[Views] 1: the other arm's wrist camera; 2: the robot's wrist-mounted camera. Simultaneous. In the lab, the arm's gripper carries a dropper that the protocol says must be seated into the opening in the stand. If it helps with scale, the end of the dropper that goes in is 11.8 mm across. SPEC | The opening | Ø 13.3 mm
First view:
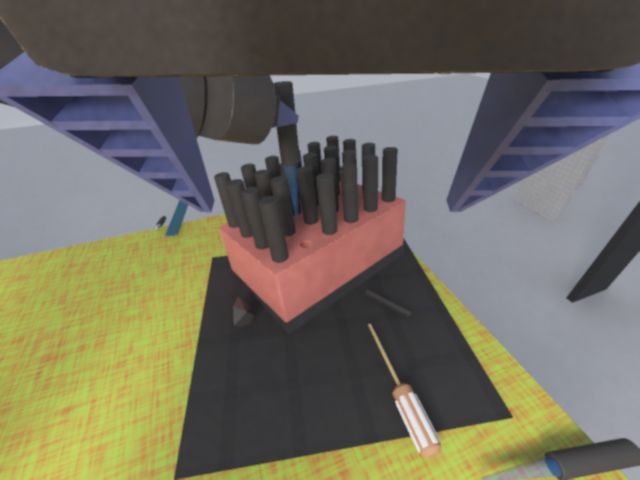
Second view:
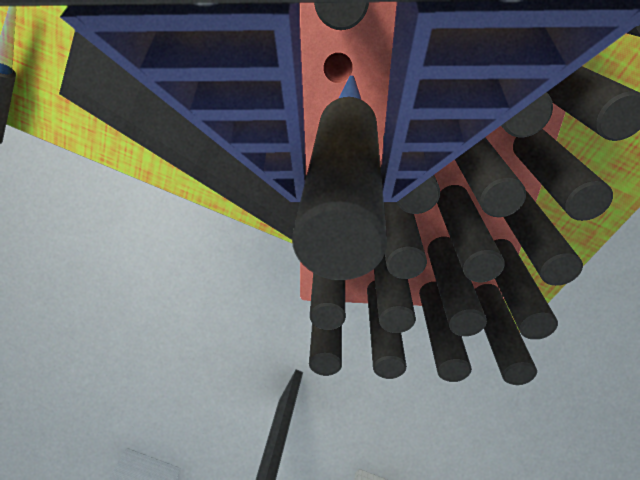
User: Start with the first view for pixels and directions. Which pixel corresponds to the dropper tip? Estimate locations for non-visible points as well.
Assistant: [296, 216]

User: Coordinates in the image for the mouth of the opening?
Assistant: [306, 244]

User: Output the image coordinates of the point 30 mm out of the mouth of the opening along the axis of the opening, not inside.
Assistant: [302, 218]

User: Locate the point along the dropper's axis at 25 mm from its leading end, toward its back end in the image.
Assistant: [294, 192]

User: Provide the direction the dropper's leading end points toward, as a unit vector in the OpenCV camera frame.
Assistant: [0.07, 0.83, 0.56]

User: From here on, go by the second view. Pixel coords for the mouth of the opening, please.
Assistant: [338, 68]

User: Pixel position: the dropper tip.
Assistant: [351, 78]

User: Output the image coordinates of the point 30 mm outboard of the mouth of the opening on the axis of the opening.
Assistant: [337, 84]

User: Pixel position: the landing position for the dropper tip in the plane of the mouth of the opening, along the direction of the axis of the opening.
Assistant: [350, 62]

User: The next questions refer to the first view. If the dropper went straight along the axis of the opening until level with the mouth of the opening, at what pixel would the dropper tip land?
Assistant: [301, 243]

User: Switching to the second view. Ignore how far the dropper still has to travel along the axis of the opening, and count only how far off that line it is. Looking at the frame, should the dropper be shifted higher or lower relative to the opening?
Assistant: Lower

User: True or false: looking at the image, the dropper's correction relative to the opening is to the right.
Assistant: False

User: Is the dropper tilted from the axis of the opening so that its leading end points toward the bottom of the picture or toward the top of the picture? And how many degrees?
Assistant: 1° up

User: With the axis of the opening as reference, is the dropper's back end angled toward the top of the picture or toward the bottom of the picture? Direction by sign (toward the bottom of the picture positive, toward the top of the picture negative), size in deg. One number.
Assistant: 1

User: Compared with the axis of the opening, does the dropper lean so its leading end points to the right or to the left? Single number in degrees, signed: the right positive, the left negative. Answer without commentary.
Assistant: 2

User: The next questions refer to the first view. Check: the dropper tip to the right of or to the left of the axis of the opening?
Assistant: Left

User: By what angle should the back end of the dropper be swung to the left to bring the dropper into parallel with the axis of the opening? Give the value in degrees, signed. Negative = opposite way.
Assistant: 2

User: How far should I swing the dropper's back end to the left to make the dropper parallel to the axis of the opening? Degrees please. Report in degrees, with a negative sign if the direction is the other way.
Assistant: 2

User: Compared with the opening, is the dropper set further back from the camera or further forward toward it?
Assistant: Further back

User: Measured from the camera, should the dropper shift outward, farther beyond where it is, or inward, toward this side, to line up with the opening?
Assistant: Inward
